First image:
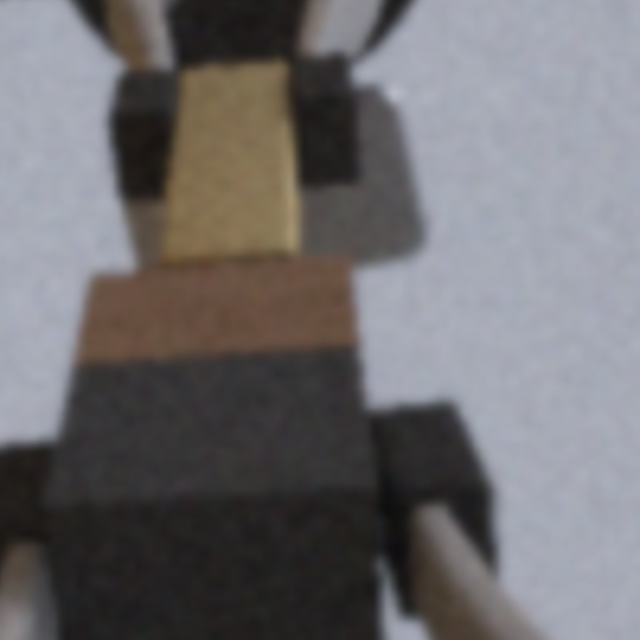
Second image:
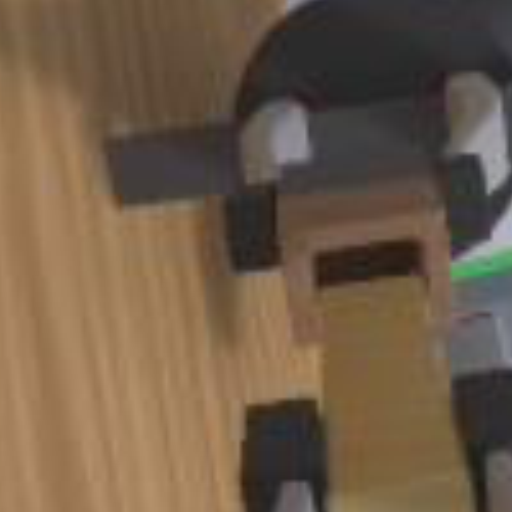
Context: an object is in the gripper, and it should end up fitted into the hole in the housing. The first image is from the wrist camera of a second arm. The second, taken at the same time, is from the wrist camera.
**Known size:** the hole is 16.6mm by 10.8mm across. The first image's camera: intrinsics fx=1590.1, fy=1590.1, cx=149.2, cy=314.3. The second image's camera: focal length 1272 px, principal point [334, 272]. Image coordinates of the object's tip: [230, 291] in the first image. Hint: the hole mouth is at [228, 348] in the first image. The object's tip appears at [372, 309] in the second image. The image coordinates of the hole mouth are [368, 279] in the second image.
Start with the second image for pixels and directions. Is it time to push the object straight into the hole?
Yes. It's lined up and straight, so guide it straight in.
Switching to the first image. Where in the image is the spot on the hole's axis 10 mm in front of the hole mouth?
[229, 300]
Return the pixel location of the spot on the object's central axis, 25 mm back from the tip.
[233, 192]
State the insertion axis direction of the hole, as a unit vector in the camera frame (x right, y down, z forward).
[-0.06, 0.48, -0.88]
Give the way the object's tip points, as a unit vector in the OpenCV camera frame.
[-0.06, 0.48, -0.88]
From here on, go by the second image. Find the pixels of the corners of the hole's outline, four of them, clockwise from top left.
[307, 253], [419, 237], [428, 305], [318, 321]
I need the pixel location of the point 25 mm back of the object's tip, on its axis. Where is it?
[383, 384]
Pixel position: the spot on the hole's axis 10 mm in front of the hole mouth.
[371, 304]
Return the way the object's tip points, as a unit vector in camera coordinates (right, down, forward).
[-0.03, -0.34, 0.94]
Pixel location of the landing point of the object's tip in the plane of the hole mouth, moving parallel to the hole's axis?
[368, 279]
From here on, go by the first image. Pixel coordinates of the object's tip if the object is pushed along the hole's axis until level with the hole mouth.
[228, 348]
